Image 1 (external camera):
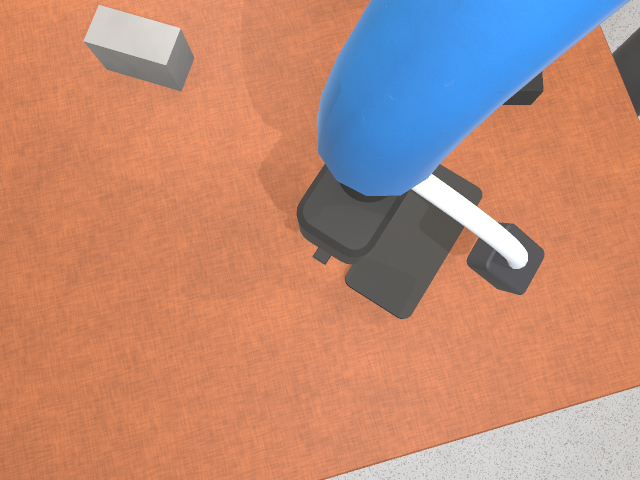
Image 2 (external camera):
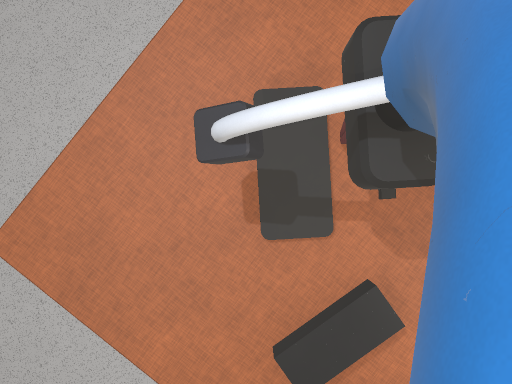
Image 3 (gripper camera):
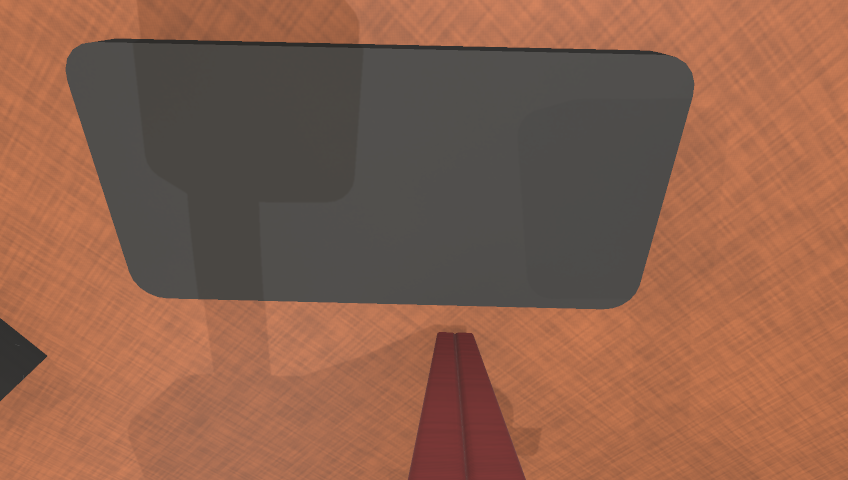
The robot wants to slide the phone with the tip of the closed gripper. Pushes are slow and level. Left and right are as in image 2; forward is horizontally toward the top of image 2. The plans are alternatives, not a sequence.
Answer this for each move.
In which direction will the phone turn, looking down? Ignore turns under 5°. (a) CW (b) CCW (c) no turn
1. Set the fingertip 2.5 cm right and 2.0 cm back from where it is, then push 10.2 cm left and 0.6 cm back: c
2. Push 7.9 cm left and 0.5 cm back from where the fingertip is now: b
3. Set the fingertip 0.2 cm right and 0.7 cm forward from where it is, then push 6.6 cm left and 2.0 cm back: b
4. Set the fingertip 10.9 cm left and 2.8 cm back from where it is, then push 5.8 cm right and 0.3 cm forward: c
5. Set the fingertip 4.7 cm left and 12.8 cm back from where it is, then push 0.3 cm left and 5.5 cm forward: c
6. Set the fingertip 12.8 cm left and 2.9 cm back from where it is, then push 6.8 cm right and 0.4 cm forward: c
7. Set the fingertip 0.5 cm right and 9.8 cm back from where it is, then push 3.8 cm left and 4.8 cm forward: a
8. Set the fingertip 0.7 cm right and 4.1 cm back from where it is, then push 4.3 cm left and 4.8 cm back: a
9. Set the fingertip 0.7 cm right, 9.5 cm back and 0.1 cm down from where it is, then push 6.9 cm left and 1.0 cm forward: a
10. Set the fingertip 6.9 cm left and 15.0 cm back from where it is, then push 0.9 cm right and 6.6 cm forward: c
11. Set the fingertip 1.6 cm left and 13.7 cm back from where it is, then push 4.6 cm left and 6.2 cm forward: a
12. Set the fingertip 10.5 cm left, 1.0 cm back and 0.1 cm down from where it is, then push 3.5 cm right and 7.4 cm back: b
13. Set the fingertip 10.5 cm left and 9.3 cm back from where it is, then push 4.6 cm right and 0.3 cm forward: b
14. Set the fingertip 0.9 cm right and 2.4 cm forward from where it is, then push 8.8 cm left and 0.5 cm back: b
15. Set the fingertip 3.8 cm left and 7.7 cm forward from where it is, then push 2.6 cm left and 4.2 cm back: b
